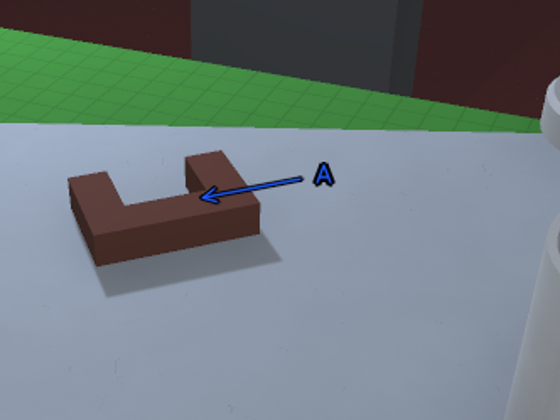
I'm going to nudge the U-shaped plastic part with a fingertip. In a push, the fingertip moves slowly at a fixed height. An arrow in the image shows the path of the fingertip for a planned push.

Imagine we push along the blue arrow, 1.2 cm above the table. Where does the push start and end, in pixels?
From (300, 179) to (202, 197)

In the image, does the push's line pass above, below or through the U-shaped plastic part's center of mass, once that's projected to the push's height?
Through it

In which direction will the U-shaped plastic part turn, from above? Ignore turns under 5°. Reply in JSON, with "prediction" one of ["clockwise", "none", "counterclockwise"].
{"prediction": "none"}
